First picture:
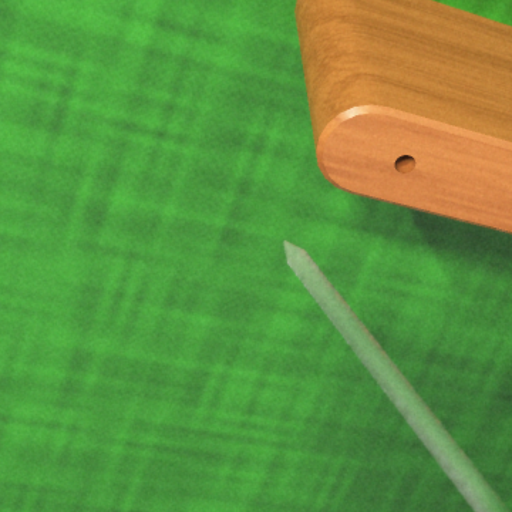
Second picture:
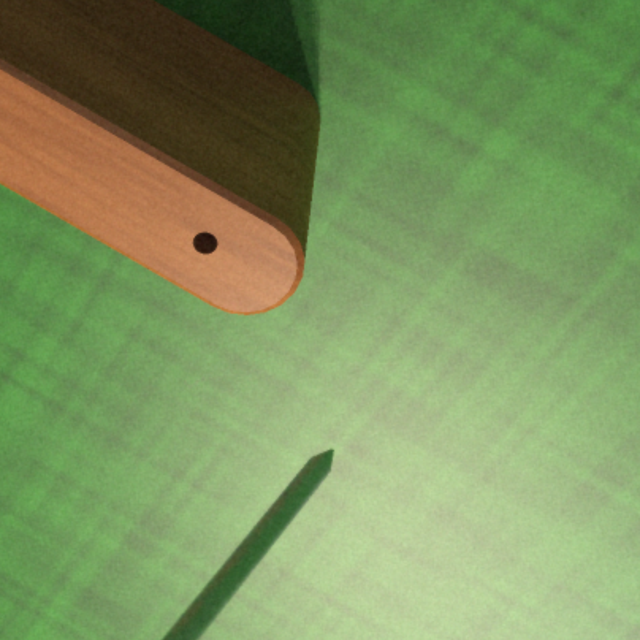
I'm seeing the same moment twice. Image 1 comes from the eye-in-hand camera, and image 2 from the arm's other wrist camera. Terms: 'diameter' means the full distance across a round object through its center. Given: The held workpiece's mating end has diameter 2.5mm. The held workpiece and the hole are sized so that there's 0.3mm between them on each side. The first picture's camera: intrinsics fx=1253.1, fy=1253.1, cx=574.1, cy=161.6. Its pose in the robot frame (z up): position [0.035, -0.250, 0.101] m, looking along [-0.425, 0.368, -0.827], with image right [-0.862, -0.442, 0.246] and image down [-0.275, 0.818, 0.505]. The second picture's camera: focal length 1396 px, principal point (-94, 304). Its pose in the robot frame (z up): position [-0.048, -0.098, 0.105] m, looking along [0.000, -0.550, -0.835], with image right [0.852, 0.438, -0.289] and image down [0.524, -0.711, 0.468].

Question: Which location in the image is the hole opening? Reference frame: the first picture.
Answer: (405, 164)
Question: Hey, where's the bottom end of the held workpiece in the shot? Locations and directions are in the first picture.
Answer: (284, 241)
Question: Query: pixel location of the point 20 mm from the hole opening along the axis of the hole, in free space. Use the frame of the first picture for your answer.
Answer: (425, 241)
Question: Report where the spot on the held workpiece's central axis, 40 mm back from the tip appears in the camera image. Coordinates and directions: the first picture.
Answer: (444, 449)
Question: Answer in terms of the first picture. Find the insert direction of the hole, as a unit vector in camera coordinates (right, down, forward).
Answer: [-0.25, -0.50, 0.83]
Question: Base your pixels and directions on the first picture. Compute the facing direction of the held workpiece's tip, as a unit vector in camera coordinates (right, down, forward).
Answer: [-0.55, -0.45, 0.70]
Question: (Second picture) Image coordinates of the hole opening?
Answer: (205, 243)
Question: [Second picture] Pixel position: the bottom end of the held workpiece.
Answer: (332, 450)
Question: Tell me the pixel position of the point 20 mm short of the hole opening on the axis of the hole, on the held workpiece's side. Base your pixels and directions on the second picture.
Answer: (185, 319)
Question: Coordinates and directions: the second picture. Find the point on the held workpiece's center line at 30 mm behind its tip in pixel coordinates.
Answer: (213, 597)
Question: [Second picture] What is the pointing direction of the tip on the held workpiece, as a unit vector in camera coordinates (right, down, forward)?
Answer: [0.58, -0.38, 0.72]
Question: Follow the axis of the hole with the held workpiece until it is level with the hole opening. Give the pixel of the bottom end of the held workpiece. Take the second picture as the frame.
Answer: (340, 323)
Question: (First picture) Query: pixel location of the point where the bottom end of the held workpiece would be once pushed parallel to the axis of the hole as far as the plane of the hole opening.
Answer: (273, 126)
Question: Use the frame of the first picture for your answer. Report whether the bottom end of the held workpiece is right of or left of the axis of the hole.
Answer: Left
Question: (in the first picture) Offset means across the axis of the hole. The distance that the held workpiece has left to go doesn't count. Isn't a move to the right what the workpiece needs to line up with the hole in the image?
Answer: Yes
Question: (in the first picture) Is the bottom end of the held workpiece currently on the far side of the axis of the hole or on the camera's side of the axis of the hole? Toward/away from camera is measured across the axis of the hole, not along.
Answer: Camera's side
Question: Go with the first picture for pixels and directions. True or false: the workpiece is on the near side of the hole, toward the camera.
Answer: True
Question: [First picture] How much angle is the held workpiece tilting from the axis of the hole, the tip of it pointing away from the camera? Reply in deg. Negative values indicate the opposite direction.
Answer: -3
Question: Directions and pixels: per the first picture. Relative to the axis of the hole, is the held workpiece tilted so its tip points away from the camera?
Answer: No
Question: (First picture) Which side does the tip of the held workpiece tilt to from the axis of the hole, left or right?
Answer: Left
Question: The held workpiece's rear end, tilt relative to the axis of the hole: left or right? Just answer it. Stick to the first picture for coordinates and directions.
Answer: Right
